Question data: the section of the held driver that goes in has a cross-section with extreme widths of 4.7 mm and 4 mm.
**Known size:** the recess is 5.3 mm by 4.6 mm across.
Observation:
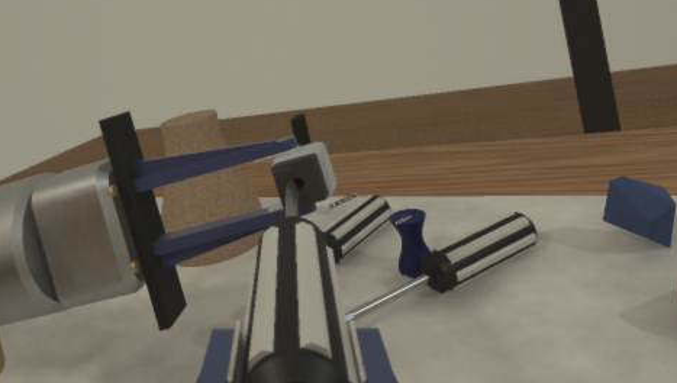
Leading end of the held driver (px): [291, 186]
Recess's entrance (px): [298, 183]
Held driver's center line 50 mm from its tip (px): [292, 233]
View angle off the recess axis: 18.7°
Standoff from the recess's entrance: 0.8 mm
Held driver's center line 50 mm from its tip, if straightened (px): [261, 230]
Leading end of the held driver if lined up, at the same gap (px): [298, 184]
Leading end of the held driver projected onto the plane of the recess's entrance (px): [291, 186]
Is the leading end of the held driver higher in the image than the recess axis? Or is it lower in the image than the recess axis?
Lower
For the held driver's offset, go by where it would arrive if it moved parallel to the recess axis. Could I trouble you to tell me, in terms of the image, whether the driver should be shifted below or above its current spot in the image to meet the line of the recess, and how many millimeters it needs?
Above, 1.4 mm
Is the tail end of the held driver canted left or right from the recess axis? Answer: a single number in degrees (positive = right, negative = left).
11.4
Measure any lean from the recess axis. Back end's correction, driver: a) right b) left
b
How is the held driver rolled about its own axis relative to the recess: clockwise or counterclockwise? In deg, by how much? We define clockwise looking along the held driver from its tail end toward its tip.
Unclear from this view: somewhere between 27.0° clockwise and 3.0° counterclockwise. A closer look or another angle would help.
